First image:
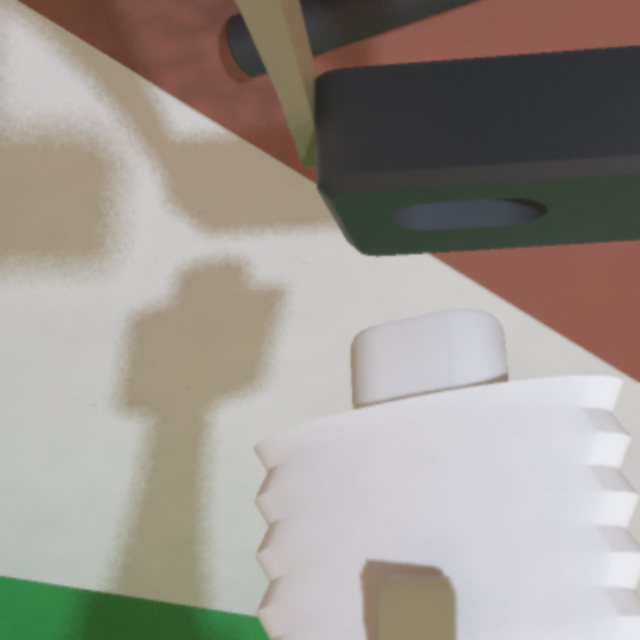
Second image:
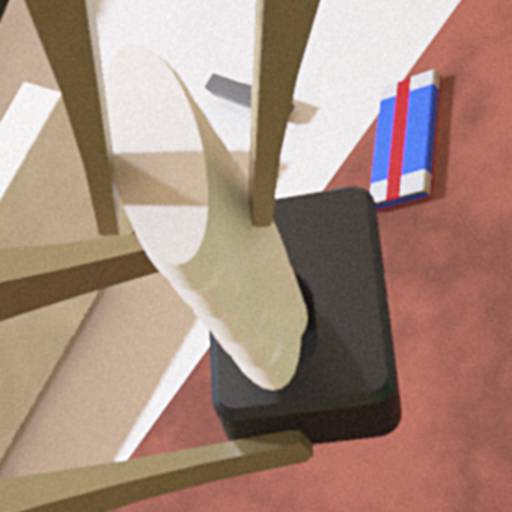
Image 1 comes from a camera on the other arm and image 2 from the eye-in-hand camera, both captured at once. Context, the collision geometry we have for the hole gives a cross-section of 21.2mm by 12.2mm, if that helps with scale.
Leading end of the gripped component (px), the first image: (425, 333)
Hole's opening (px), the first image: (468, 214)
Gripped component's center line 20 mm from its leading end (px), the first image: (436, 476)
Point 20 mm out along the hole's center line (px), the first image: (474, 361)
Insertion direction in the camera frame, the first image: [-0.03, -0.98, 0.19]
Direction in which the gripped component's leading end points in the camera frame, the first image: [-0.06, -0.91, 0.41]
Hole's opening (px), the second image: (282, 320)
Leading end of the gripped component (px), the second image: (269, 305)
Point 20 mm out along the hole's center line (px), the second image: (266, 262)
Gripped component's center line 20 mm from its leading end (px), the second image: (223, 242)
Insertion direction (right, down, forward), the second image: [0.27, 0.44, 0.86]
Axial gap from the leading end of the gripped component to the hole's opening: 16.1 mm
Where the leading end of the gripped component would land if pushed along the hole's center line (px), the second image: (283, 349)
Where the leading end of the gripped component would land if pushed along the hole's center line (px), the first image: (421, 217)
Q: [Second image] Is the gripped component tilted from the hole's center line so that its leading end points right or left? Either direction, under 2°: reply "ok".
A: Right
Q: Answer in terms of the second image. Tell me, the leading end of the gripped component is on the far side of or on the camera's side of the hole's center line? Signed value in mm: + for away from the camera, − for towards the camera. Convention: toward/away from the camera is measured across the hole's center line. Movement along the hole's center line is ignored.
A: -6.1
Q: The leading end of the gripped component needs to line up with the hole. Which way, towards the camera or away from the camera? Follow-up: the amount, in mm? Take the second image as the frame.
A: 6.1 mm away
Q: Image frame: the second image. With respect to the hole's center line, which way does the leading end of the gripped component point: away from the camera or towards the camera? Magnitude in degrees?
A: 5° towards
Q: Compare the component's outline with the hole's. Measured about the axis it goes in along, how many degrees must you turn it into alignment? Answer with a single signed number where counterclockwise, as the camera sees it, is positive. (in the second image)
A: -12 degrees
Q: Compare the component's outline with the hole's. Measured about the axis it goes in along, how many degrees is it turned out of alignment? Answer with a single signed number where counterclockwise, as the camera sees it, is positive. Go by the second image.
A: +12 degrees
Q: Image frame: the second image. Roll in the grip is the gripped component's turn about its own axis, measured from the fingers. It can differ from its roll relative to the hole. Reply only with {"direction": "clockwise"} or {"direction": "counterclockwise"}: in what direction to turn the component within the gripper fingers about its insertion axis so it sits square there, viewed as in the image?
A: {"direction": "clockwise"}
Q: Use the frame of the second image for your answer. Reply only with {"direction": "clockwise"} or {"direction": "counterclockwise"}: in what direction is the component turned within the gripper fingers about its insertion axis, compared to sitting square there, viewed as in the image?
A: {"direction": "counterclockwise"}
